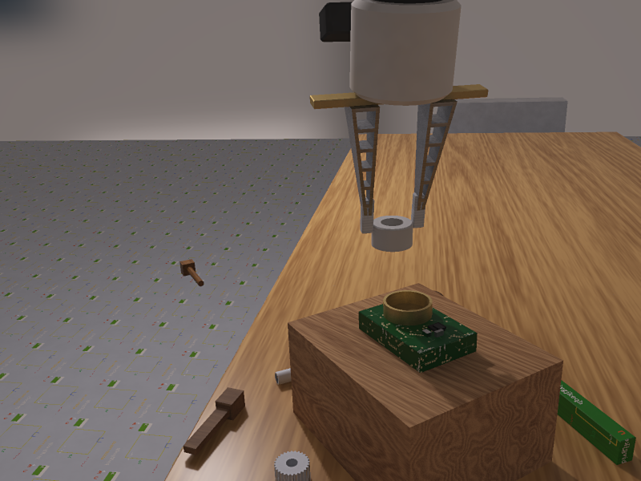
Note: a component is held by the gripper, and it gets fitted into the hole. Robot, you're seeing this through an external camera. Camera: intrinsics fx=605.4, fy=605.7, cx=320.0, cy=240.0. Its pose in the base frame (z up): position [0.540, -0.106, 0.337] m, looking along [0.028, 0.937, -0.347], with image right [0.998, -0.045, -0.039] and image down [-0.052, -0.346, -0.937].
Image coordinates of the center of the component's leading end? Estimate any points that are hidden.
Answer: [391, 243]
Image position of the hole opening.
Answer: [407, 300]
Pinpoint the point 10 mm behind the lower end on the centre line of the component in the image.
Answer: [391, 232]
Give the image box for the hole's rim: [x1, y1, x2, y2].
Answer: [385, 291, 429, 310]
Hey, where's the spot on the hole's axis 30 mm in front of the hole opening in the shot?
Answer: [408, 266]
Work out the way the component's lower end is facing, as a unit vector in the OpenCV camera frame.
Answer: [0.03, 0.93, 0.38]
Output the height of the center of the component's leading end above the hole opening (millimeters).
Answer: 39.5
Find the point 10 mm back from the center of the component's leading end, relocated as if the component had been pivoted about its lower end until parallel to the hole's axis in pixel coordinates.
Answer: [391, 232]
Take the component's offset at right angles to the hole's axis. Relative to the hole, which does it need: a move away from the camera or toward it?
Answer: toward
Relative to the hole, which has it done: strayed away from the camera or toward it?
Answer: away
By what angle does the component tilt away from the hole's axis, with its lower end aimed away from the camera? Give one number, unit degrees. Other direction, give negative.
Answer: 2
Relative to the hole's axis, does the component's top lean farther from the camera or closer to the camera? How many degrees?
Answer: 2 degrees closer
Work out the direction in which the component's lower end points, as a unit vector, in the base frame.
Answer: [-0.01, 0.03, -1.00]
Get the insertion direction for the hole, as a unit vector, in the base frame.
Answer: [0.00, 0.00, -1.00]
